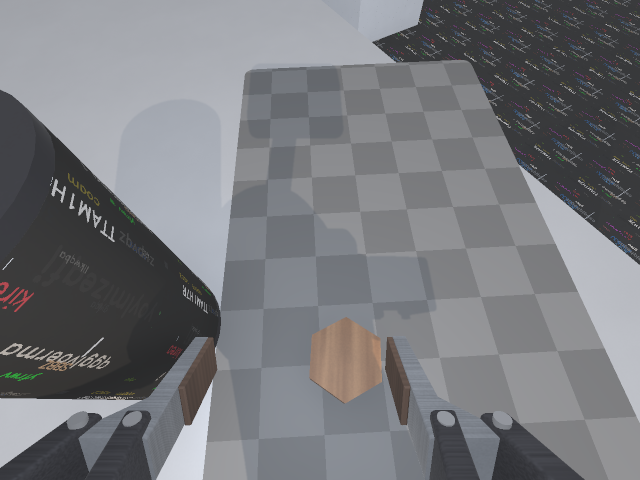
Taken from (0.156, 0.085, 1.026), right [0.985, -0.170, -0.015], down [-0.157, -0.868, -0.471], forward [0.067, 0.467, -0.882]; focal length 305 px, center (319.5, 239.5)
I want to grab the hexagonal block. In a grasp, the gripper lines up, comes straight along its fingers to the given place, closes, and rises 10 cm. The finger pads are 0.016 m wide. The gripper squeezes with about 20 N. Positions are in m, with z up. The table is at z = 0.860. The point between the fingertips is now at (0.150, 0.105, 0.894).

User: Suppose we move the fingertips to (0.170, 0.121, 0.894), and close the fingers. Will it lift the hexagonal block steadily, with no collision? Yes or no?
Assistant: No
